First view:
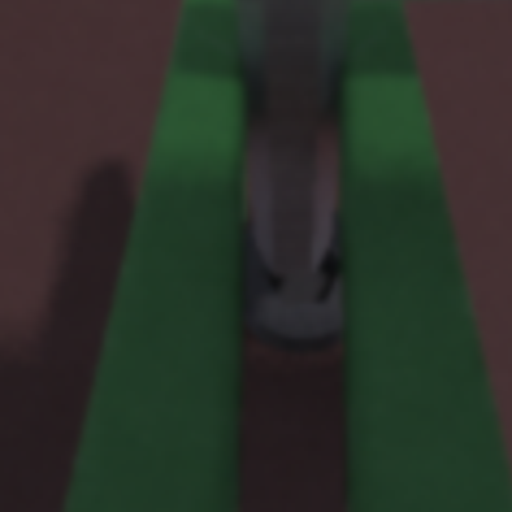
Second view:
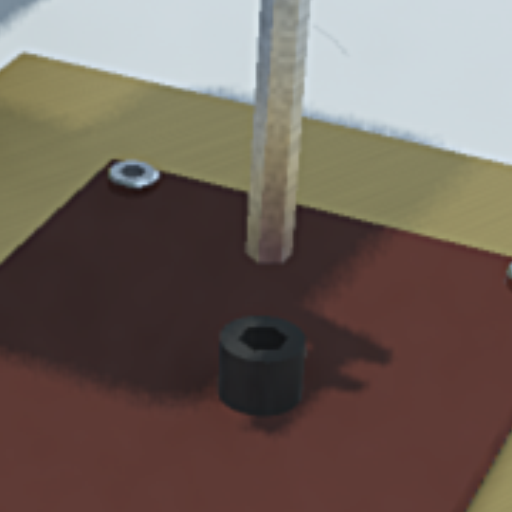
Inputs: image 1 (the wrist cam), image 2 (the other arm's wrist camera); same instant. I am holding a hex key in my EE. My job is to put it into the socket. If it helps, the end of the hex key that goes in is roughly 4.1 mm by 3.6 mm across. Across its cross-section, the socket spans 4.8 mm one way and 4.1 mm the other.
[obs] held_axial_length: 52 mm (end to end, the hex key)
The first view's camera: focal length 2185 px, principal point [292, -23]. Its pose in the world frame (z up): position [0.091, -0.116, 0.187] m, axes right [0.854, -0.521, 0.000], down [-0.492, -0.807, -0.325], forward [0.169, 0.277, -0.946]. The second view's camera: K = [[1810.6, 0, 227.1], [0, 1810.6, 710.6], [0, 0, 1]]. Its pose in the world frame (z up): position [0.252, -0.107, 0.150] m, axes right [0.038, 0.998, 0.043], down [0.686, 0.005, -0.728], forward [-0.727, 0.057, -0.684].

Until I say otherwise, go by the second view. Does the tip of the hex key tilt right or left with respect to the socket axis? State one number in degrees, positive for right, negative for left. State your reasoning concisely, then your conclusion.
Tip at [268, 255]
20 mm back along its center line: [282, 39]
If it were straight, that would be at [282, 39]
The difference has a component of 0.0 px right
At about 12.03 px/mm, that's 0.0 / 12.03 = 0.0 mm
Its top leans asin(0.0 / 20) = 0° that way
Answer: 0
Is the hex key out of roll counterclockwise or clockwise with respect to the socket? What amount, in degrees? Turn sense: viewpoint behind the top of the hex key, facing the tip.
6° clockwise
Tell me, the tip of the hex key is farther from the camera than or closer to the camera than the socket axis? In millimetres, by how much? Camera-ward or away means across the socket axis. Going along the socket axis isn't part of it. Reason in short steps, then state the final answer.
Tip at [268, 255], socket at [263, 338]
Gap along the axis ≈ 8.2 mm
Pushed straight in, it lands at [263, 334]
Its miss has a component of 3.7 px farther from the camera
Scale that way ≈ 5.69 px/mm
Offset = 3.7 / 5.69 = 0.7 mm
Answer: 0.7 mm farther
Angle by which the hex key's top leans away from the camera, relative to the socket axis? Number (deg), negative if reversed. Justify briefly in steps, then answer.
If it were straight, the hex key would be seen about 61° from end-on
It's seen about 61° from end-on
Its top leans 61 - 61 = 0°
Answer: 0
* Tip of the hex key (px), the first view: [292, 244]
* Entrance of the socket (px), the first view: [302, 269]
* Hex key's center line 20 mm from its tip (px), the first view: [292, 155]
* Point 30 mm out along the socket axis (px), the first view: [305, 140]
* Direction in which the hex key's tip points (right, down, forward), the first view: [0.00, 0.32, 0.95]
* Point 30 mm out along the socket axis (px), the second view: [283, 21]
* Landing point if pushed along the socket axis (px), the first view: [292, 274]
